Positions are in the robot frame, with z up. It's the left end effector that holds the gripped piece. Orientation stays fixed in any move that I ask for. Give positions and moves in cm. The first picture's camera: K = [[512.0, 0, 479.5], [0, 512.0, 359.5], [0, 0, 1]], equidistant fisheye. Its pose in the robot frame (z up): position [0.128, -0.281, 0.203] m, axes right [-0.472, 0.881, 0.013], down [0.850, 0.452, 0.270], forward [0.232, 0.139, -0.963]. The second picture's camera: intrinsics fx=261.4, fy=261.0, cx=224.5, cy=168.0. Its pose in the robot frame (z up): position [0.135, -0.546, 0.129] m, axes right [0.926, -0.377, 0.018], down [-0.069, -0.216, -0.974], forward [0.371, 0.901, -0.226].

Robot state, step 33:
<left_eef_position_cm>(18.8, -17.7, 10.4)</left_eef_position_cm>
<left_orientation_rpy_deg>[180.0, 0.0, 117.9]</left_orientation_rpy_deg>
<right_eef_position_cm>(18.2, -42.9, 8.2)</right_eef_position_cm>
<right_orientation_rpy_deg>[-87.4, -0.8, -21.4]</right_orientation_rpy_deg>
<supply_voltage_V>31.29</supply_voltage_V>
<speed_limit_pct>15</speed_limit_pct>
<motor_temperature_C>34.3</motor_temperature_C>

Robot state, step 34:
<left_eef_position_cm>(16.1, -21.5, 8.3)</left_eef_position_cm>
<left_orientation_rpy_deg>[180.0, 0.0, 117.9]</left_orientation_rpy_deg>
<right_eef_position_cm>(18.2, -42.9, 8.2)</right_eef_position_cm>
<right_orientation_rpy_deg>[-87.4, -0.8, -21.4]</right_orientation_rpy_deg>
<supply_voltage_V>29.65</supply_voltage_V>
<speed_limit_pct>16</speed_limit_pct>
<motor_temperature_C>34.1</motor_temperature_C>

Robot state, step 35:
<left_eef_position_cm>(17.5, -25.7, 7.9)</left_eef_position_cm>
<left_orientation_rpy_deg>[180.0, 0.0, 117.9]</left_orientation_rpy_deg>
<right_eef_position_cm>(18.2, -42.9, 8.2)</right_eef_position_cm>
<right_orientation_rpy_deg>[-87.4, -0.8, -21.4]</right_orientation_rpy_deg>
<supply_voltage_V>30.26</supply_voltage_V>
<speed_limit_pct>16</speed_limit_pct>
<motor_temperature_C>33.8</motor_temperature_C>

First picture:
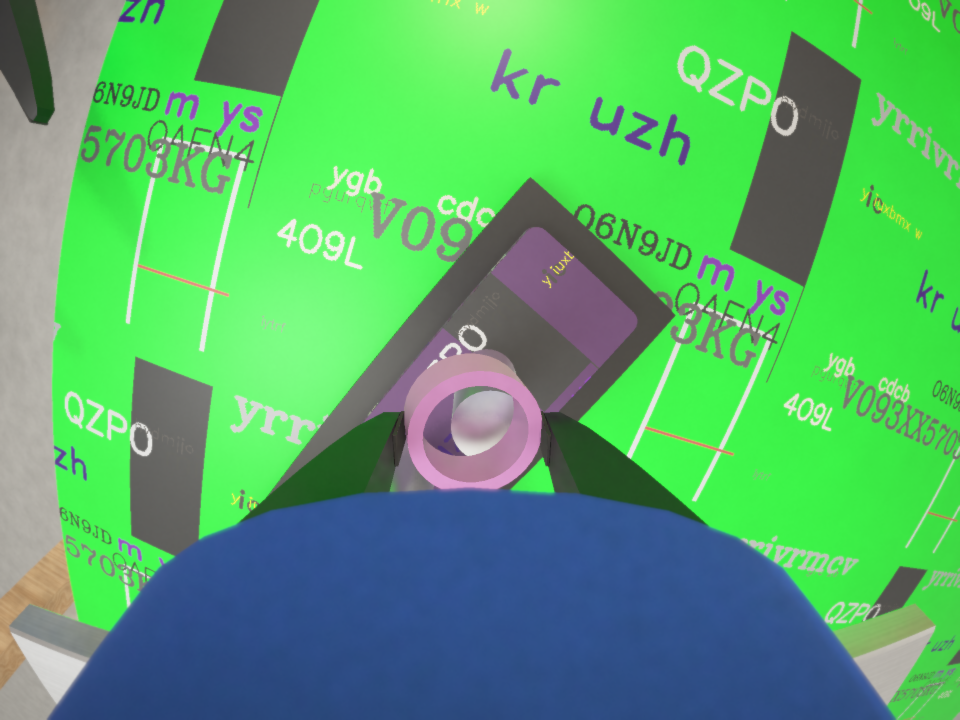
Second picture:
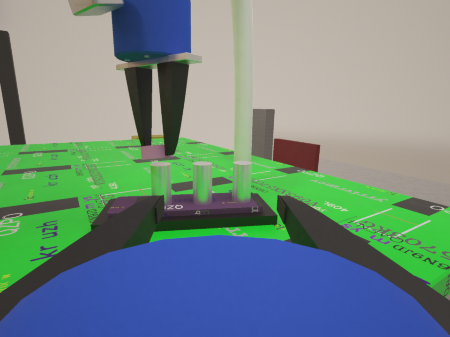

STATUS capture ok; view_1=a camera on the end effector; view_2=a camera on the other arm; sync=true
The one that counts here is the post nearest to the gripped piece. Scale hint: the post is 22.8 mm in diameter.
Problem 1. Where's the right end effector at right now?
(18.2, -42.9, 8.2)
